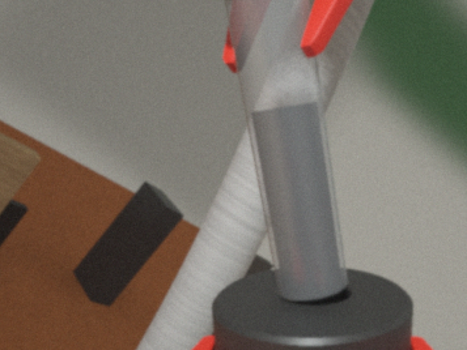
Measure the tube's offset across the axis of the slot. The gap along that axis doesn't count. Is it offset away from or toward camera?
Toward
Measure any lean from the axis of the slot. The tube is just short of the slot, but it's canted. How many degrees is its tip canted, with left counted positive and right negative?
-8°
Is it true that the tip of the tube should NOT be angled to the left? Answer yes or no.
no
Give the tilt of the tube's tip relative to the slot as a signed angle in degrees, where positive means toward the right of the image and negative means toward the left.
+8°
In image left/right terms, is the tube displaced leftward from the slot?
Yes
